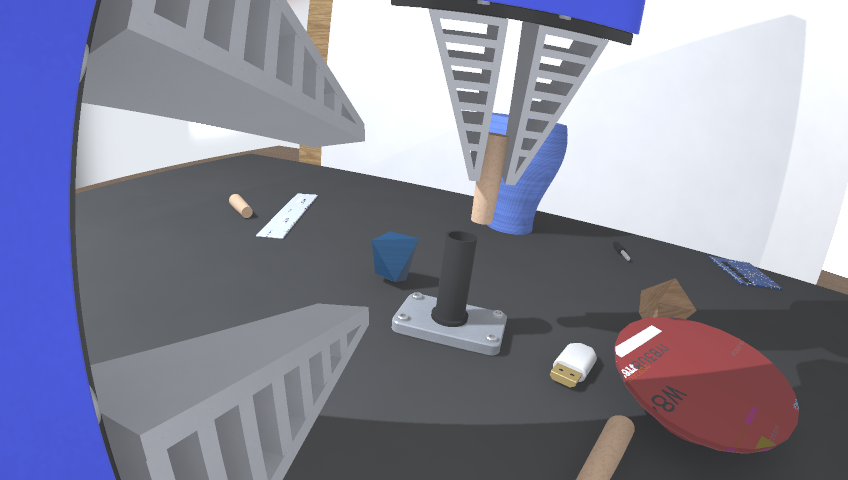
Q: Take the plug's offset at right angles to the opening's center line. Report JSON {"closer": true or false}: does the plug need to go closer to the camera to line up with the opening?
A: {"closer": true}

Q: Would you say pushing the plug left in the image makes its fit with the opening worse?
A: No
